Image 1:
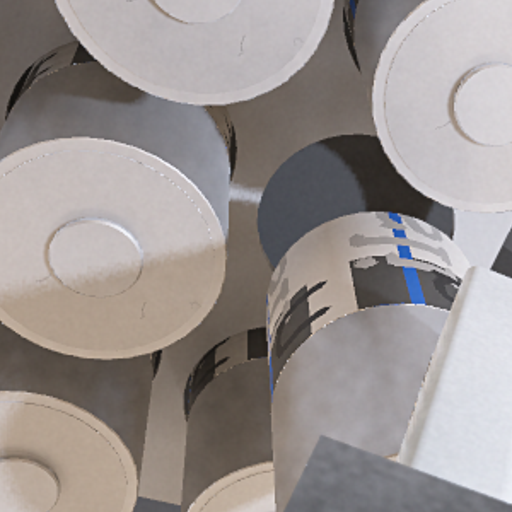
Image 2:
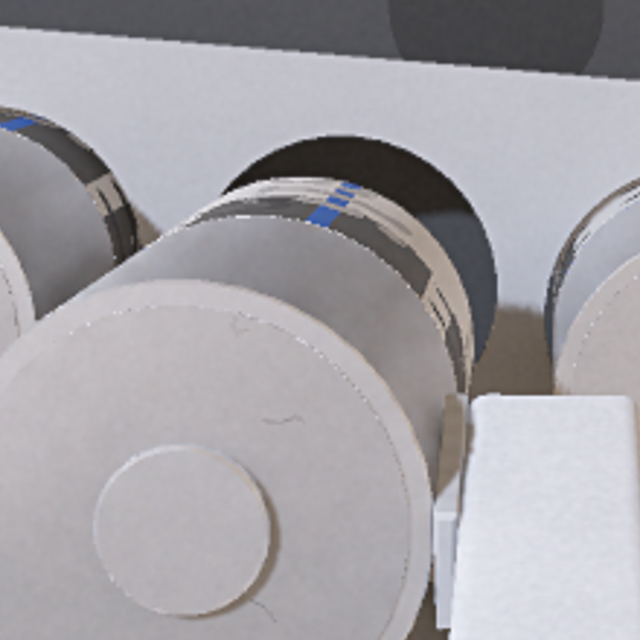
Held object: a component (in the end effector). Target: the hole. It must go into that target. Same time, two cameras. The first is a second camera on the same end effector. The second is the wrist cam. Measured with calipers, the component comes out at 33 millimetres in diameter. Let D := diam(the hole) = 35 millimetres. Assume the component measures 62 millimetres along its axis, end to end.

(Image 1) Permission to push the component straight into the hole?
Yes. It's lined up and straight, so slide it straight in.
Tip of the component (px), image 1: (374, 306)
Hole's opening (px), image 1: (358, 226)
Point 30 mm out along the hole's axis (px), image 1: (373, 307)
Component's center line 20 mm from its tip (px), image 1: (388, 373)
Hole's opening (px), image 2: (343, 288)
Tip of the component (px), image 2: (305, 343)
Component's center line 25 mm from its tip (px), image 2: (267, 401)
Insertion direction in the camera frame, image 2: [0.01, -0.16, 0.99]
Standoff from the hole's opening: 30.3 mm
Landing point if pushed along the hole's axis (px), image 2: (340, 288)
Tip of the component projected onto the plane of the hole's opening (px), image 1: (359, 225)
